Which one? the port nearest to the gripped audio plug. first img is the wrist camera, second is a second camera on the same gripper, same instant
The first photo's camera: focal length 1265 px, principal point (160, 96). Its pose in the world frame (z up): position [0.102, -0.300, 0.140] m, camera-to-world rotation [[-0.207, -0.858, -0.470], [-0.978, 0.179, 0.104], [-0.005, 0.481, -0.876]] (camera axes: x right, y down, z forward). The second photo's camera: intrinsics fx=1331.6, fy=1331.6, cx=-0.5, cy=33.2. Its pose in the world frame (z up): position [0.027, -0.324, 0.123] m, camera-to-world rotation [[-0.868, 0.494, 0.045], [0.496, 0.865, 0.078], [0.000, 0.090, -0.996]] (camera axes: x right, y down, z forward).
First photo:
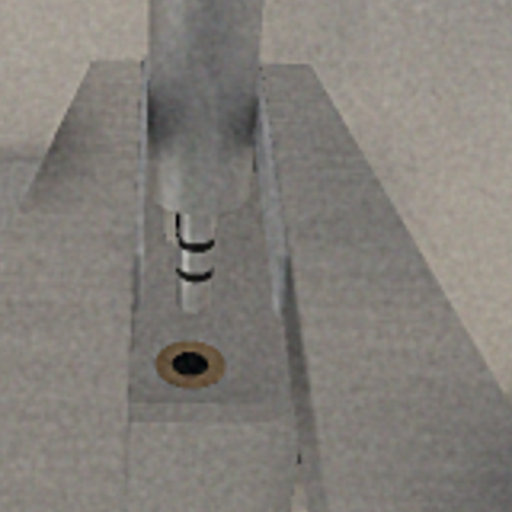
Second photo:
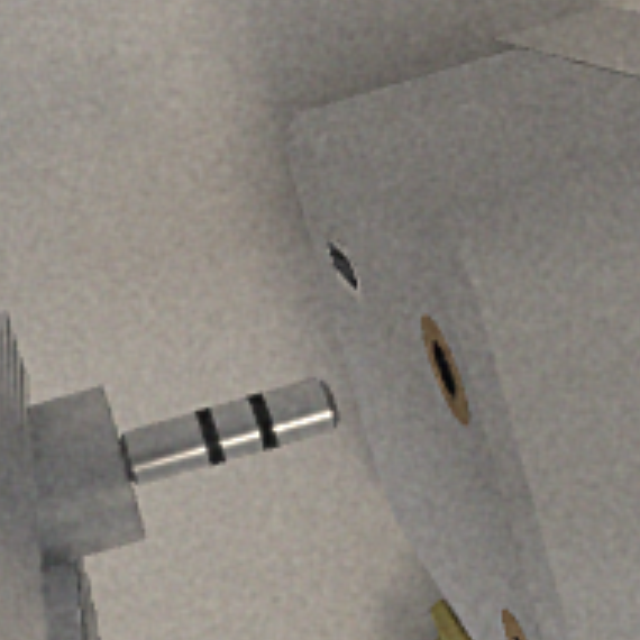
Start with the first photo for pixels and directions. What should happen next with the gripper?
It's lined up and straight, so guide it straight in.
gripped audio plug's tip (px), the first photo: (193, 306)
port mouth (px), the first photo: (190, 364)
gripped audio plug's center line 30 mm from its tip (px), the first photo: (205, 31)
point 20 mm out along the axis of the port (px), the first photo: (196, 199)
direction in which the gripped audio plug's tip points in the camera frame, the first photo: [-0.02, 0.88, 0.48]
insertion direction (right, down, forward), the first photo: [-0.02, 0.88, 0.48]
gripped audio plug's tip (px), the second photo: (332, 401)
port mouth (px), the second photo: (445, 369)
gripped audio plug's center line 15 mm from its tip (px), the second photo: (108, 465)
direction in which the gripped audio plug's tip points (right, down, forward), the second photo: [0.96, -0.28, -0.03]
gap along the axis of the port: 7.5 mm
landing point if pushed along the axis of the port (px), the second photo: (445, 368)
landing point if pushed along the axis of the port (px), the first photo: (191, 365)
